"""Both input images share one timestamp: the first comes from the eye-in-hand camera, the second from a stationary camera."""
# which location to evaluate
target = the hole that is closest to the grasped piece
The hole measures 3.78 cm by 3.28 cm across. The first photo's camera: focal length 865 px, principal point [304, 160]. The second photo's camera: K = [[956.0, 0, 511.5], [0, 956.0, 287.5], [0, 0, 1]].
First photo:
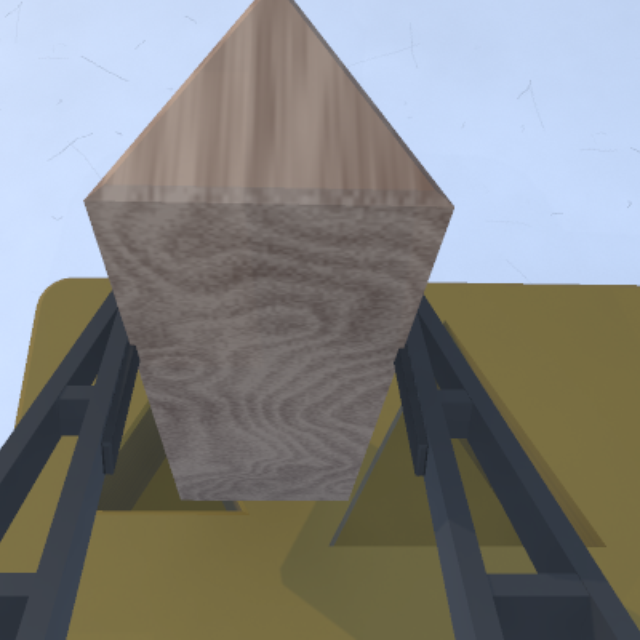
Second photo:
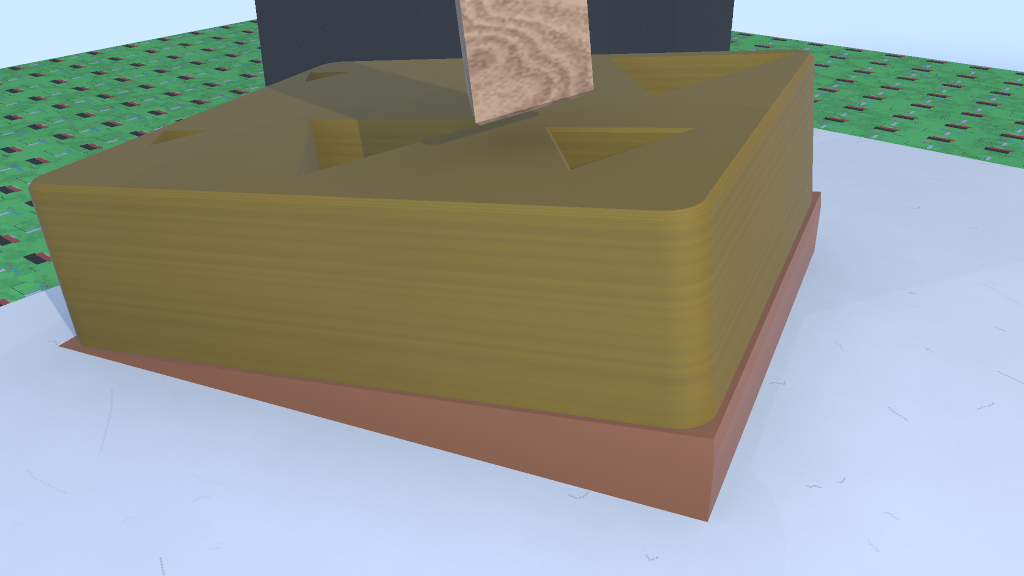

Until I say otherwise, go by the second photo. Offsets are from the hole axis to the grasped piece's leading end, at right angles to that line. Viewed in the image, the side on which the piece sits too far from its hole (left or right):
Left
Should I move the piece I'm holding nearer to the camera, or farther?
I should move it nearer.
